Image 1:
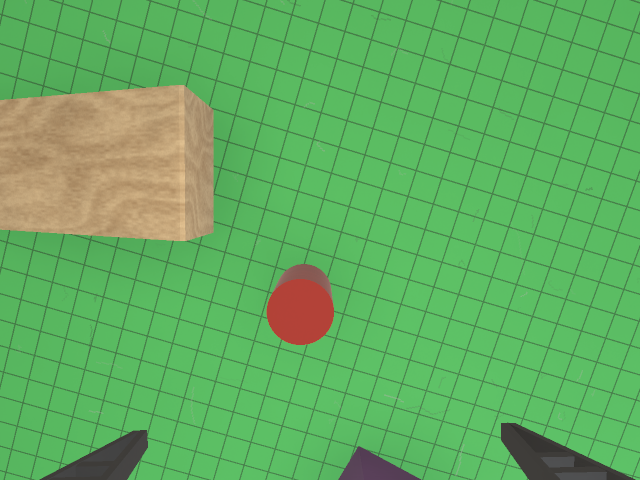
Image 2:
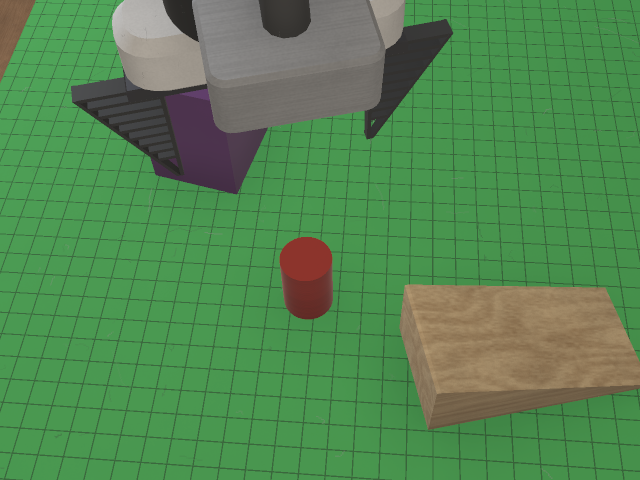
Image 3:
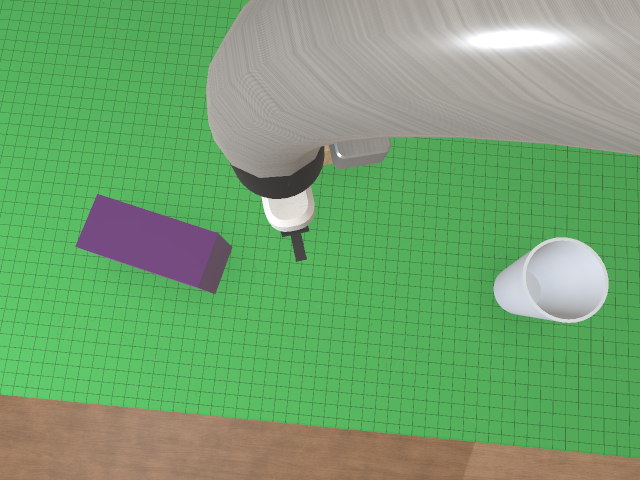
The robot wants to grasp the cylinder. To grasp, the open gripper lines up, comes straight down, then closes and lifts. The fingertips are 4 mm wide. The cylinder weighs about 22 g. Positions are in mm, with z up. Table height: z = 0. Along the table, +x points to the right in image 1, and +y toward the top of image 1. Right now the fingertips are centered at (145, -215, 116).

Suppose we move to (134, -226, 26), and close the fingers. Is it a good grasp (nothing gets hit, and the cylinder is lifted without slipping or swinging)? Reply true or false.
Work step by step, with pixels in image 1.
Open fingertips: (204, 349) and (389, 345)
Their height above the table: 26 mm
Way in: clear.
Between the pads: nothing. They close 4 mm to the side of it.
Answer: false

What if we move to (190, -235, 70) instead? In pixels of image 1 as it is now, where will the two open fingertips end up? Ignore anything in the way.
(333, 418) and (572, 413)

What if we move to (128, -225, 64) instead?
(158, 384) and (390, 379)
